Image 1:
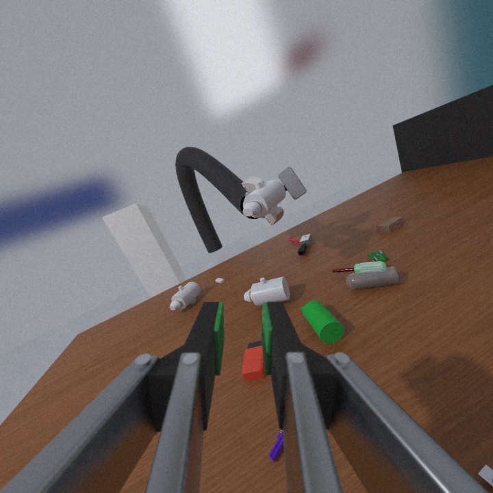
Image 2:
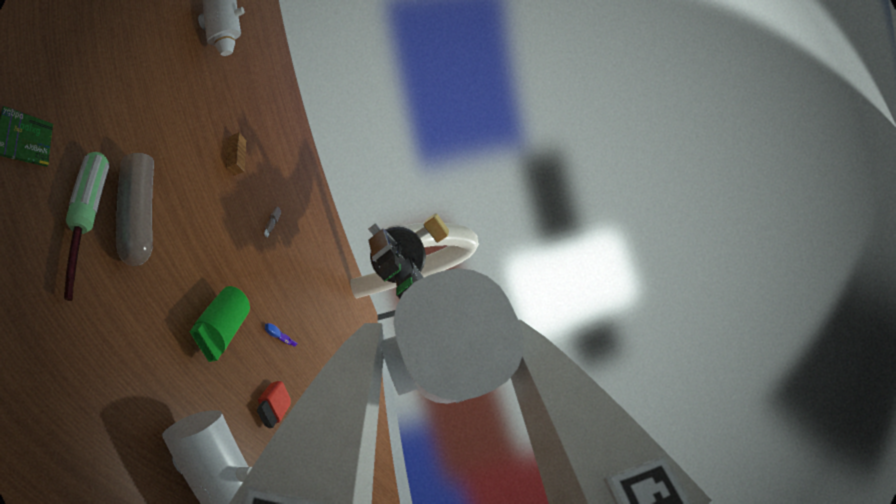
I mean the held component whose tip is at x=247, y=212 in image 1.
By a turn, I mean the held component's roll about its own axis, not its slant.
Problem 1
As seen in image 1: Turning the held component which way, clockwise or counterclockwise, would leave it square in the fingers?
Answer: counterclockwise
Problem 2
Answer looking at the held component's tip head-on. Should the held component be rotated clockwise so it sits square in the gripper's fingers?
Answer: no
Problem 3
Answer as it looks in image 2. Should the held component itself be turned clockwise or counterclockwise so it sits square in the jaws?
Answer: clockwise
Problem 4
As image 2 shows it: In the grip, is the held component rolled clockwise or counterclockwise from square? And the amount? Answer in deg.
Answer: 19° counterclockwise
